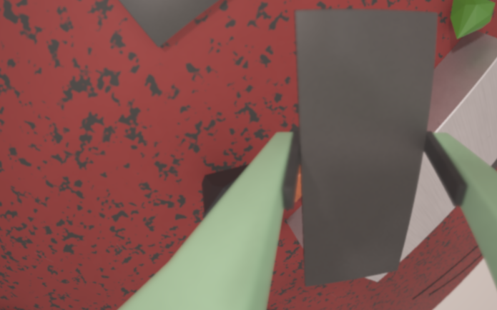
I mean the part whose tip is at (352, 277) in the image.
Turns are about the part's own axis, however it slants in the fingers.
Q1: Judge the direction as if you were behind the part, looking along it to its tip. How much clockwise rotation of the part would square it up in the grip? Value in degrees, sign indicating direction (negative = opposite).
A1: +12.0
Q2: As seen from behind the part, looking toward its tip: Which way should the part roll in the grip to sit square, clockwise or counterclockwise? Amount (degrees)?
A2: clockwise, 12.0°
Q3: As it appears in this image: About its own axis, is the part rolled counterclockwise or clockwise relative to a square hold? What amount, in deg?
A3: counterclockwise, 12.0°
